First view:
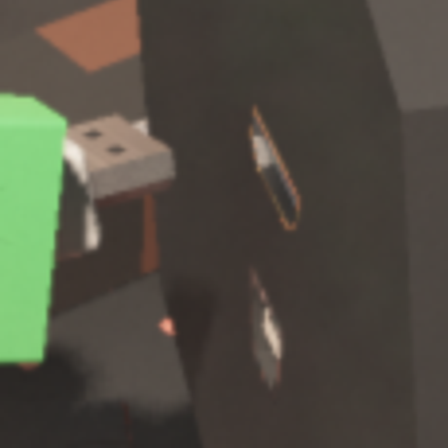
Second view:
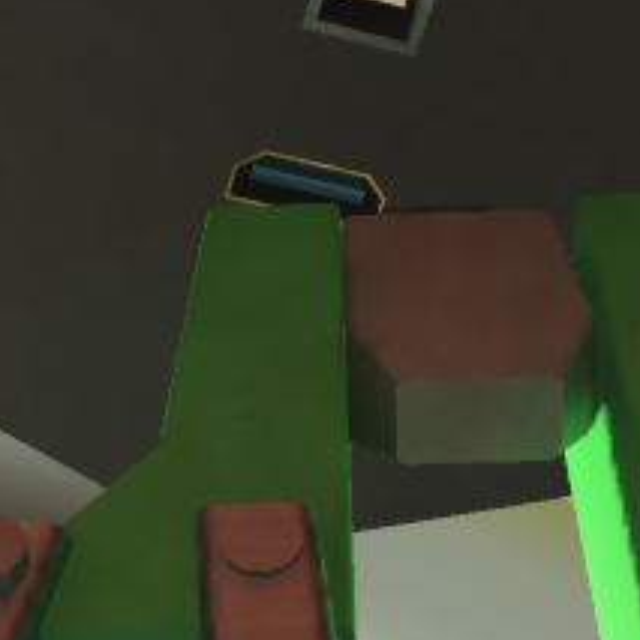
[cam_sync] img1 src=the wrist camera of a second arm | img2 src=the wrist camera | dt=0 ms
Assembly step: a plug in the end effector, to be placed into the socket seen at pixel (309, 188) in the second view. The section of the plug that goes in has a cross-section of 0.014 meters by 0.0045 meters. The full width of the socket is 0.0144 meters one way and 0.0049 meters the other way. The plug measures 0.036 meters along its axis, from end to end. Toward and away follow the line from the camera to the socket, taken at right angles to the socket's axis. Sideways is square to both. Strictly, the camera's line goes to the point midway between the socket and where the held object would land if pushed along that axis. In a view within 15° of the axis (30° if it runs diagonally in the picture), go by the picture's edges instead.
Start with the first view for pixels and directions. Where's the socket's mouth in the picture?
(274,174)
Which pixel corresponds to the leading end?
(149,153)
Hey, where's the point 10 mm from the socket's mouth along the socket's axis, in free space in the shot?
(172,187)
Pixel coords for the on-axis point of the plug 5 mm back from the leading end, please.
(101,166)
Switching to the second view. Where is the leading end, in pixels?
(437,228)
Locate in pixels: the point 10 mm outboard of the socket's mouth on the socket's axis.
(325,235)
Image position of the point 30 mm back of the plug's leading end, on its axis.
(470,380)
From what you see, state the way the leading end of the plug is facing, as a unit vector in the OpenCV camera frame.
[-0.02, -0.39, 0.92]
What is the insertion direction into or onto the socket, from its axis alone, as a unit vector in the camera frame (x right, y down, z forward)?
[-0.17, -0.47, 0.87]
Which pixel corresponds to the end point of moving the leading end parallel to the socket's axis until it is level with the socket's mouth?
(415,184)
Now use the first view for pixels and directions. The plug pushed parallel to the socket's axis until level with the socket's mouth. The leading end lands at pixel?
(245,141)
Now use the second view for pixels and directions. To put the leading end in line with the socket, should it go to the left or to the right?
left
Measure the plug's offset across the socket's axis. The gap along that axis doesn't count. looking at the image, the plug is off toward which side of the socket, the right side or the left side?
the right side
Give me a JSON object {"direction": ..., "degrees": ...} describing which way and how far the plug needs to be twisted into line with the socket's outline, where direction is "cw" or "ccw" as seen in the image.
{"direction": "cw", "degrees": 18.9}
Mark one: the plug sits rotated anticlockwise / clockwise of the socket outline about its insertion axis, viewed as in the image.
anticlockwise
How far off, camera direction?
3.9 mm too far from the camera.
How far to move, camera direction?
3.9 mm toward the camera.
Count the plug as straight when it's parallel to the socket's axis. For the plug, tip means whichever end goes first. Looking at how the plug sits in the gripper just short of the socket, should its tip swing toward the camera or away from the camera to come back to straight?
Its tip should swing 8.1° toward the camera.
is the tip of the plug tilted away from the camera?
yes
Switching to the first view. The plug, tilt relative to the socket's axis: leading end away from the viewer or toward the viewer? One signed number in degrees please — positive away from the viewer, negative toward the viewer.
6.1
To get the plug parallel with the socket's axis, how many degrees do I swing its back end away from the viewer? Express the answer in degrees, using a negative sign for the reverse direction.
6.1
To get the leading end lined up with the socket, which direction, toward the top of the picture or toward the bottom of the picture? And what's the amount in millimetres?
down, 3.5 mm
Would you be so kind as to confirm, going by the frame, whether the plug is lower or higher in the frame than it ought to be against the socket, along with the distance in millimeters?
Higher, 3.5 mm
